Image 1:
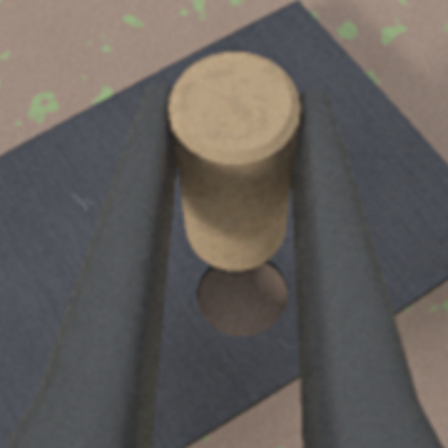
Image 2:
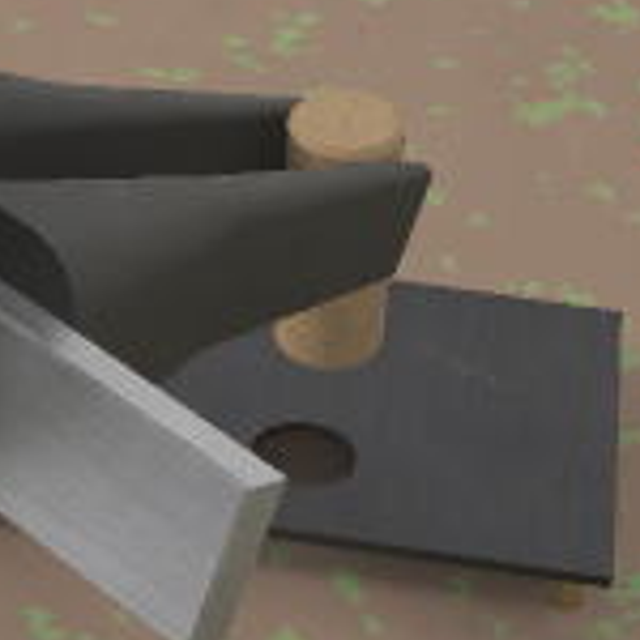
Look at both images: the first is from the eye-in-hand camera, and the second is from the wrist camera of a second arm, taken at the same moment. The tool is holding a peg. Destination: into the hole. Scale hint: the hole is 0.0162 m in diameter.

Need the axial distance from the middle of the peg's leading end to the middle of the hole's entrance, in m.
0.0196 m
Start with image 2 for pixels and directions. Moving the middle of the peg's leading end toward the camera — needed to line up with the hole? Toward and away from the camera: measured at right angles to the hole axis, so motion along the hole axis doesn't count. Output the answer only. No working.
yes
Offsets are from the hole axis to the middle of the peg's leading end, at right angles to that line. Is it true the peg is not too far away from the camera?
No
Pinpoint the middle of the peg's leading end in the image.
[328, 339]
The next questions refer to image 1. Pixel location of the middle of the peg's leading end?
[235, 225]
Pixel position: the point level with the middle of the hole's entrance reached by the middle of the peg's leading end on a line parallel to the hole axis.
[241, 276]
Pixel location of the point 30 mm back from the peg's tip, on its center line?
[234, 135]
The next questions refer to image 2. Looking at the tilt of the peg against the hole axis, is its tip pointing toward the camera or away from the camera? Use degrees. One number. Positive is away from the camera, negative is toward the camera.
5
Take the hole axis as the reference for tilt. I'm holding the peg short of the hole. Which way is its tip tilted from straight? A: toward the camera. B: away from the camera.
B
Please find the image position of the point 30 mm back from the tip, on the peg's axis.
[342, 171]
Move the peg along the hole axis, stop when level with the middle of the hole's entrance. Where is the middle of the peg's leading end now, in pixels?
[316, 444]
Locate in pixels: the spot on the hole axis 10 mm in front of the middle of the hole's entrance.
[309, 401]
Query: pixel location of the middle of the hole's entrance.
[303, 454]
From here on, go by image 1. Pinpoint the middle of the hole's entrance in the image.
[242, 293]
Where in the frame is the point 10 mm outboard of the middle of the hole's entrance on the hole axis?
[239, 270]
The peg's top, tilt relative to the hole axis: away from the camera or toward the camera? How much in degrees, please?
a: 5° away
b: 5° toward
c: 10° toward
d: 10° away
b
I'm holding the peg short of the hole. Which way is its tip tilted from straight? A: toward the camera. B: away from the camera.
B
